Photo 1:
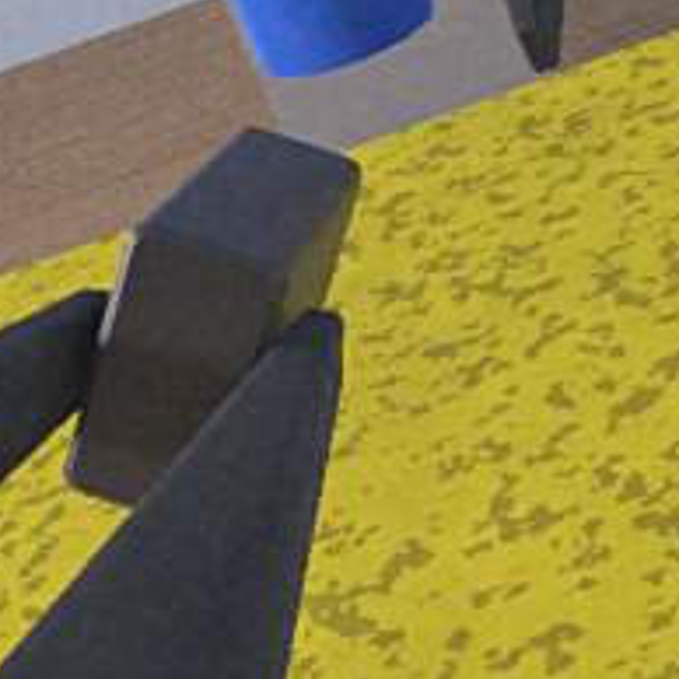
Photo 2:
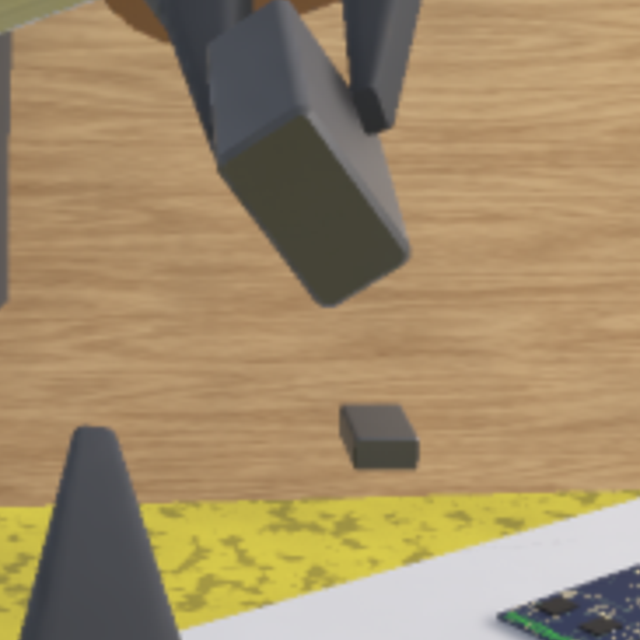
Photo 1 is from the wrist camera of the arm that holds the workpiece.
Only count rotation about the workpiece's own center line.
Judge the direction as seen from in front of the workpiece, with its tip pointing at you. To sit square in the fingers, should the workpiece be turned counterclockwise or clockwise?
Clockwise
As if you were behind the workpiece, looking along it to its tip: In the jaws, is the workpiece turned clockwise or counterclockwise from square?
Clockwise
